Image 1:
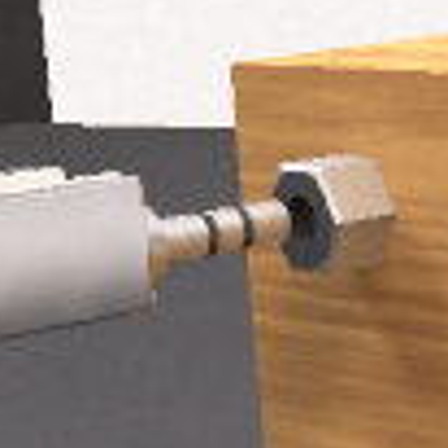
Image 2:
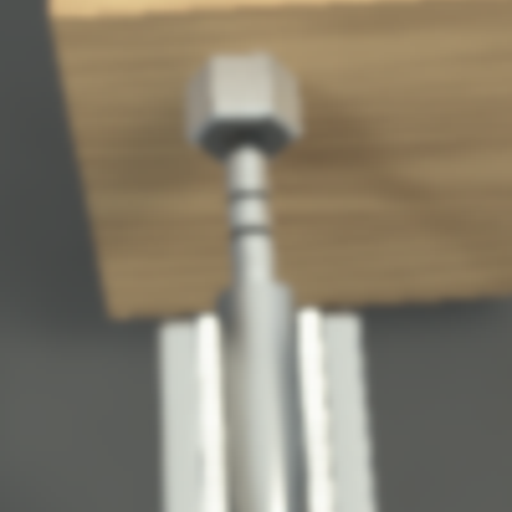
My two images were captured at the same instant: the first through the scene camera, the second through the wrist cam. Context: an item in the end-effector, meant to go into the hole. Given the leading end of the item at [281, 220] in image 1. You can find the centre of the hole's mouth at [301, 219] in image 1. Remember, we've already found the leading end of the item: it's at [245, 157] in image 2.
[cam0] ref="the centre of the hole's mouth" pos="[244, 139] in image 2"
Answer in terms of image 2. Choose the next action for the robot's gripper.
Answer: It's lined up and straight, so guide it straight in.
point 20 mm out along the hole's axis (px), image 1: [100, 255]
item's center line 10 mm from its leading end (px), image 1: [183, 238]
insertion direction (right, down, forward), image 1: [0.72, -0.22, 0.65]
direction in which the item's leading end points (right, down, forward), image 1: [0.72, -0.22, 0.66]
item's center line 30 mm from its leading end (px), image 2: [266, 480]
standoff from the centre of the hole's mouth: 0.0020 m
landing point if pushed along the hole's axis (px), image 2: [244, 138]
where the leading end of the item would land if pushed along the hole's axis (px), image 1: [301, 217]
